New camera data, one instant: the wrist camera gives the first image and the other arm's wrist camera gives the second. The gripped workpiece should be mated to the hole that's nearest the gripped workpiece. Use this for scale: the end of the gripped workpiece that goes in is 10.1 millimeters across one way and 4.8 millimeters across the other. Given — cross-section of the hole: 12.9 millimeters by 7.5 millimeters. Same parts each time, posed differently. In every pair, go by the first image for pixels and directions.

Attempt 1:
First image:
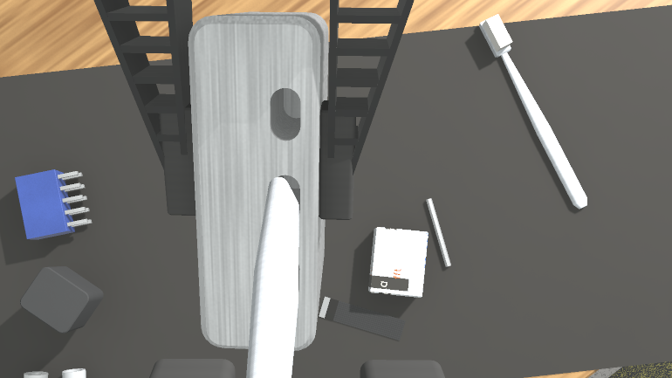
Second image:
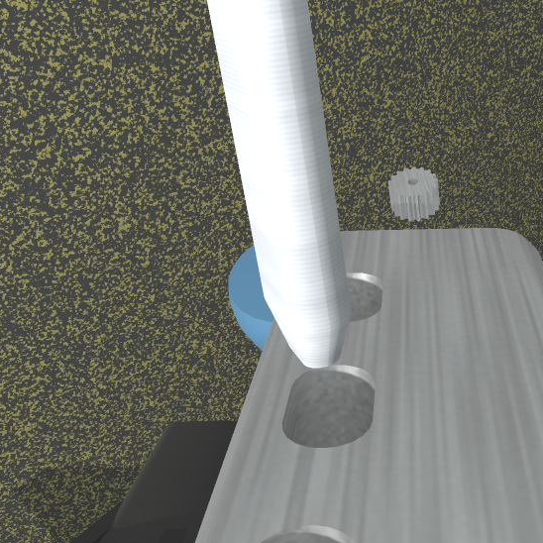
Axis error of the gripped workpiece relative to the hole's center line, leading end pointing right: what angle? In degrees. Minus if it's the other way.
-4
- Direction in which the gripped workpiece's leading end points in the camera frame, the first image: [0.00, -0.33, 0.94]

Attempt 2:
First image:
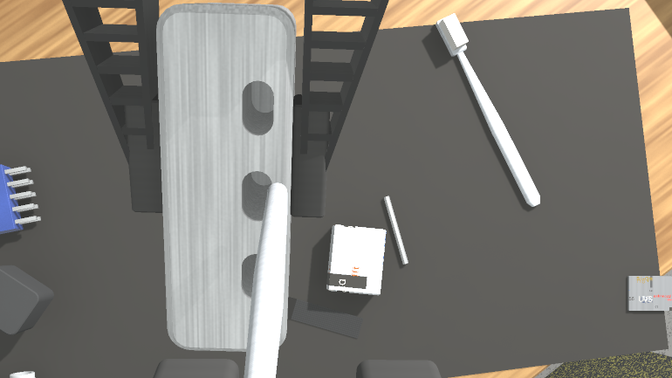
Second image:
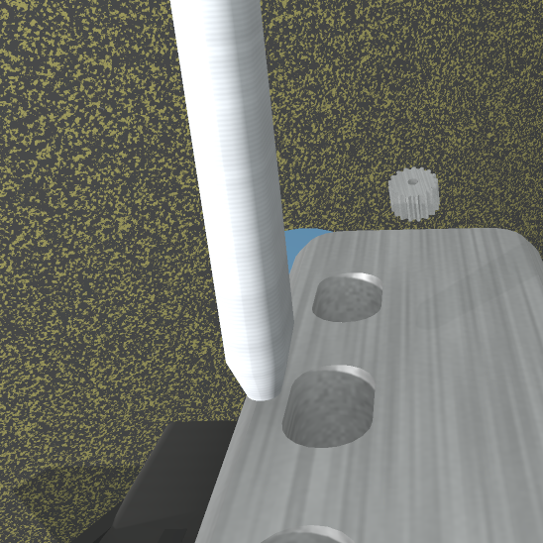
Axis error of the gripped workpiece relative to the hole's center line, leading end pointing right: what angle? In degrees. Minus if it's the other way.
0
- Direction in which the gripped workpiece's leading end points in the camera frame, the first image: [-0.01, -0.31, 0.95]

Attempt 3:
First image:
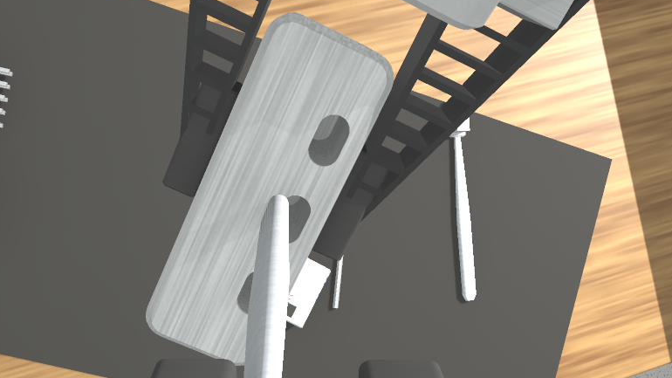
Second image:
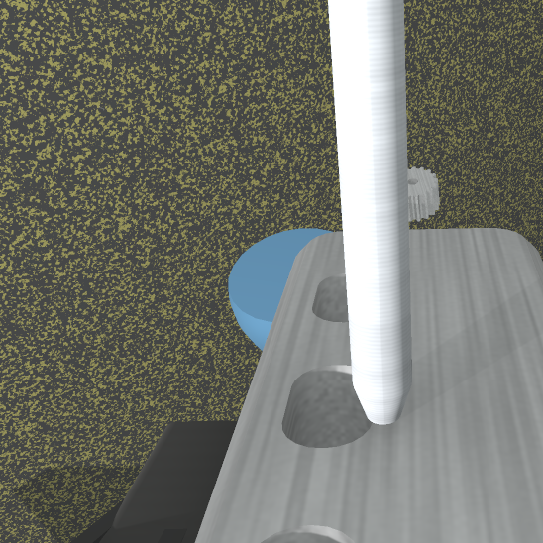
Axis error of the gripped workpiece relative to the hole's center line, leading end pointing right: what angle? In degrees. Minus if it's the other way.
-1
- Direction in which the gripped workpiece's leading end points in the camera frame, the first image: [-0.02, -0.28, 0.96]

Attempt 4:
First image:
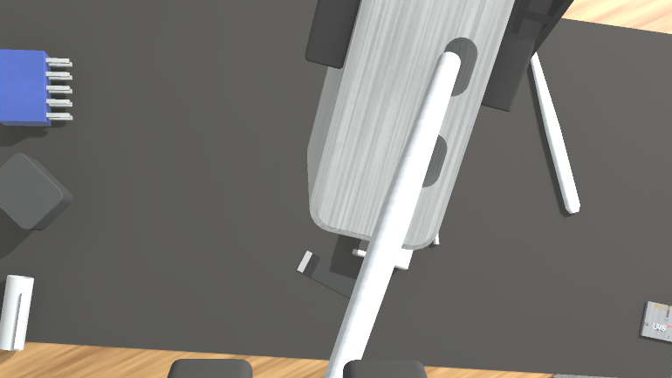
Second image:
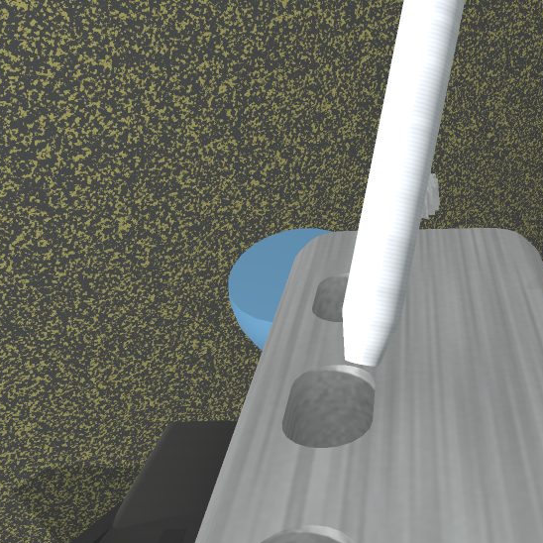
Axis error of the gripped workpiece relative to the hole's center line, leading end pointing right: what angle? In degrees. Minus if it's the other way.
18
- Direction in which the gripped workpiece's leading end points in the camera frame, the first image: [0.30, -0.61, 0.73]

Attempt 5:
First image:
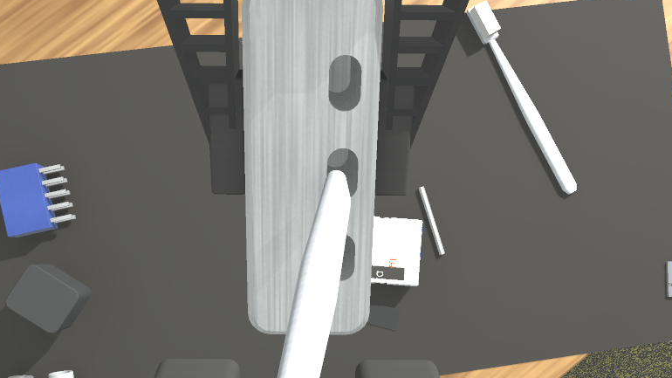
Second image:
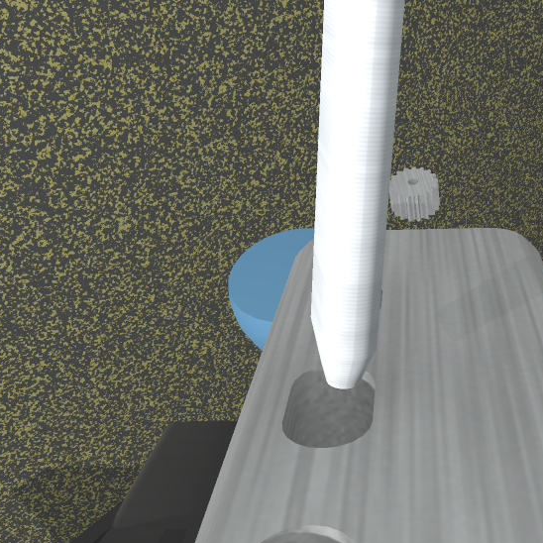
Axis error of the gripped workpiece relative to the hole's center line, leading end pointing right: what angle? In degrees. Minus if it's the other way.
6
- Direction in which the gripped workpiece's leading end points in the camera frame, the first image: [0.11, -0.35, 0.93]
